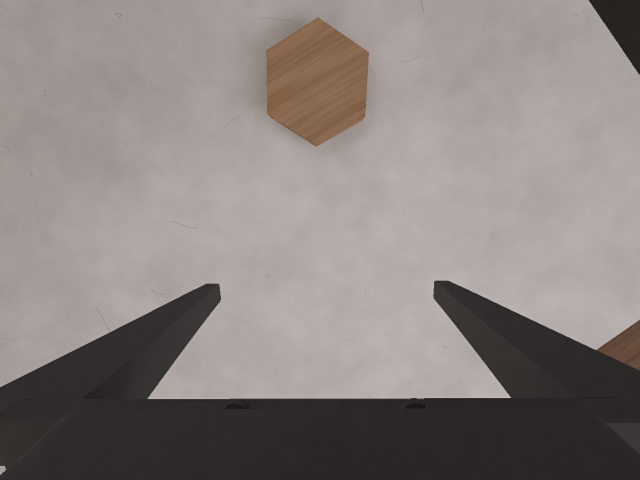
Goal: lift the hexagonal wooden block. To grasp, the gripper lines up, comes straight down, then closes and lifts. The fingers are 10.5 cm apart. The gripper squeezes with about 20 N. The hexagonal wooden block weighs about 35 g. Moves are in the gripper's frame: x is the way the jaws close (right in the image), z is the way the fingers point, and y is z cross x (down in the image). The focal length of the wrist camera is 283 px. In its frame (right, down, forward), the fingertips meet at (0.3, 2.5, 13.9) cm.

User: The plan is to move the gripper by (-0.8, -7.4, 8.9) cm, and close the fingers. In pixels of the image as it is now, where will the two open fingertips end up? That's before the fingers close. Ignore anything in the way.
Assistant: (243, 150) and (385, 147)

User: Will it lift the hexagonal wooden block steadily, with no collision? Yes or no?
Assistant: No

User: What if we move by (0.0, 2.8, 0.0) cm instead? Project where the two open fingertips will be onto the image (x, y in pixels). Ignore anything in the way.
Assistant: (225, 341) and (430, 339)

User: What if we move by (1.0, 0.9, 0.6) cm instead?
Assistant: (244, 302) and (447, 300)

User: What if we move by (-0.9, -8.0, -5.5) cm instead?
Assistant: (67, 77) and (505, 63)

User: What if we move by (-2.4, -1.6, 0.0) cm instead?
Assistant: (167, 260) and (384, 257)

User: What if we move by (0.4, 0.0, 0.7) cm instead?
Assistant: (233, 285) and (436, 283)

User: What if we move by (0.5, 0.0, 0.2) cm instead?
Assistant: (231, 289) and (442, 286)

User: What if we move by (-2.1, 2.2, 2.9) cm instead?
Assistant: (206, 306) and (377, 304)

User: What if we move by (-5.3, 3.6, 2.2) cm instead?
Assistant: (153, 333) and (326, 331)
